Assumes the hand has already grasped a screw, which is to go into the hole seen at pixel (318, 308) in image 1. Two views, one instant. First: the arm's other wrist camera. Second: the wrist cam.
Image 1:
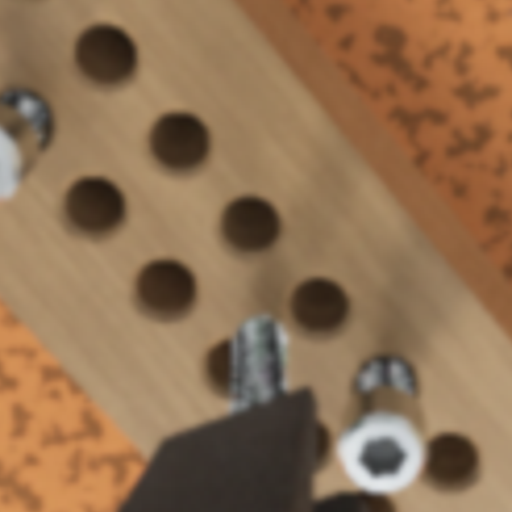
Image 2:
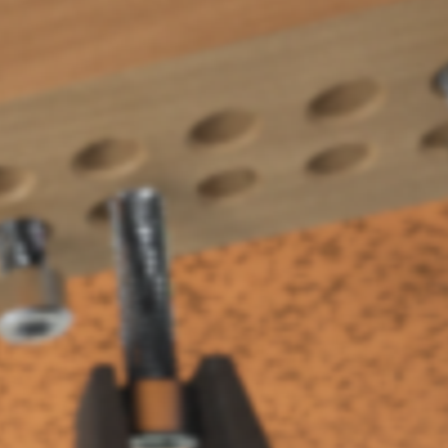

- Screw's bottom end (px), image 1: [260, 337]
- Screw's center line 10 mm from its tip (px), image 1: [259, 394]
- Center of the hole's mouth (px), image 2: [121, 212]
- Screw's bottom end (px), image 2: [136, 198]
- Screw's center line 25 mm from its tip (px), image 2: [155, 415]
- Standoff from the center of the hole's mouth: 2.2 mm
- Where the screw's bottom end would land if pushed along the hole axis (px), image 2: [132, 181]
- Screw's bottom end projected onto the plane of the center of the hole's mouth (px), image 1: [262, 326]

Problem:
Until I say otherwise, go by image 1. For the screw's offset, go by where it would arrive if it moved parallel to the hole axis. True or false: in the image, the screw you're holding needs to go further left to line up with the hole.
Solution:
False

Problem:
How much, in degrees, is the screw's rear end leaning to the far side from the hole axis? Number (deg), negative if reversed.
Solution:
1

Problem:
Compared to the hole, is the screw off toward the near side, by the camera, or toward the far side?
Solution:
Toward the far side, 3.7 mm.

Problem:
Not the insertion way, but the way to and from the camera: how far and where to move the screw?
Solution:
3.7 mm closer to the camera

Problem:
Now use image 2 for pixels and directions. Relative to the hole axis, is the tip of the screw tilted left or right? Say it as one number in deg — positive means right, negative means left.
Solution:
7

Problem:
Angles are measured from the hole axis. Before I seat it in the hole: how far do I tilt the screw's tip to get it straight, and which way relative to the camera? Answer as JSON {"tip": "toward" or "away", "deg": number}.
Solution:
{"tip": "away", "deg": 4}

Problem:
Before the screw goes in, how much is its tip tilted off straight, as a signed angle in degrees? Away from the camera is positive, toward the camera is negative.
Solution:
-4°
